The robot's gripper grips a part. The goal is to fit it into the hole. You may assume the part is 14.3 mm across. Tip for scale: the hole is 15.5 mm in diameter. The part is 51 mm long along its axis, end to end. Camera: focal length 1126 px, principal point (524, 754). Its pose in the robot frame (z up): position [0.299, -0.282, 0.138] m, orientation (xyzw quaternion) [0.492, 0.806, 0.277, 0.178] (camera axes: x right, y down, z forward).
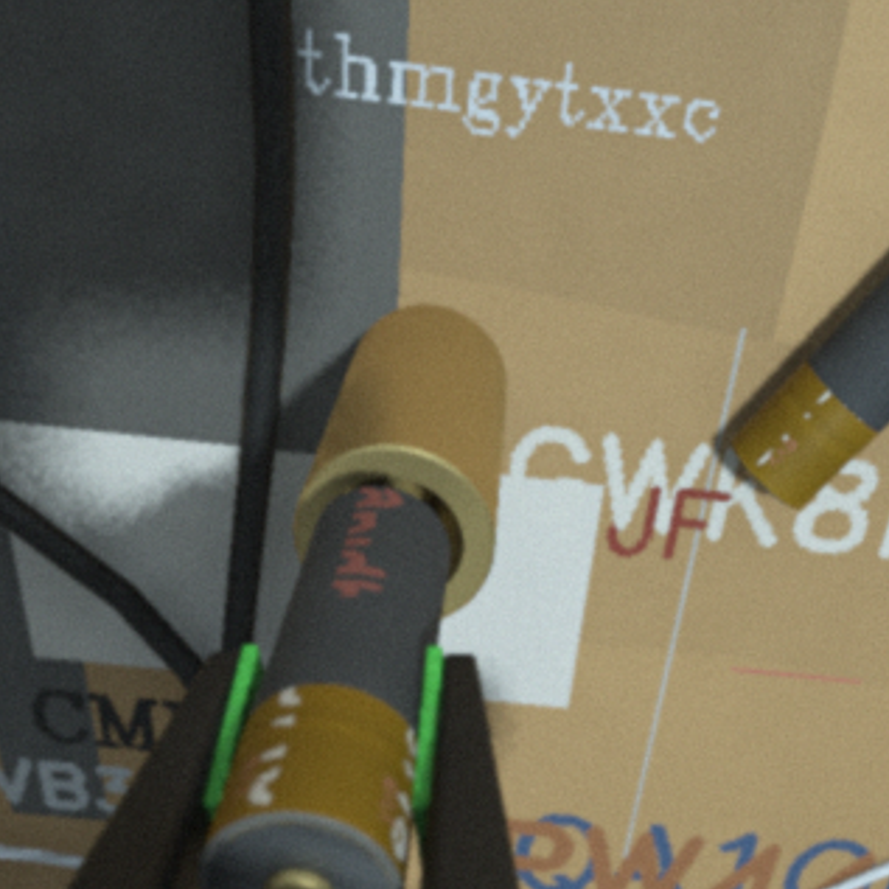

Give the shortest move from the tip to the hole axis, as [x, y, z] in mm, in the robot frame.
[2.8, 1.7, 0.0]
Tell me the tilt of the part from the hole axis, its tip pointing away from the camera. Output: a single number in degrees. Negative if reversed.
0
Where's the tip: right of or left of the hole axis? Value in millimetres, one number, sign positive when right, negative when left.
-1.2
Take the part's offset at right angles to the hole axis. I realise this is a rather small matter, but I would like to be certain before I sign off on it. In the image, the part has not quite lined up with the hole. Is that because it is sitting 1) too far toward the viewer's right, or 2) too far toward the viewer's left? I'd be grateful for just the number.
2
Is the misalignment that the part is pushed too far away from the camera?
No
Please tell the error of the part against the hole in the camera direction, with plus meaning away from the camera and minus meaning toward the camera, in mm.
-3.1 mm
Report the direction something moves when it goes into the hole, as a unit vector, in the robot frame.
[0.00, 0.00, -1.00]
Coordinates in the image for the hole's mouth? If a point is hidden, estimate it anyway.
(394, 542)
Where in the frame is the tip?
(381, 547)
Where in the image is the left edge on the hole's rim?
(325, 525)
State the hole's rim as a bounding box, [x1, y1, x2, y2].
[324, 477, 463, 602]
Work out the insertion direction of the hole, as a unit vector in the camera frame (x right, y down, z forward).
[0.01, -0.62, 0.78]
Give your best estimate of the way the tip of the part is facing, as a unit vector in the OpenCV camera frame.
[0.01, -0.62, 0.78]
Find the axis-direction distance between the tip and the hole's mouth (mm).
7.3
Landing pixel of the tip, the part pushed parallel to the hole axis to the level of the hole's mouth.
(389, 515)
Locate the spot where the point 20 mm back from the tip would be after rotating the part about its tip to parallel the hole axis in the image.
(356, 654)
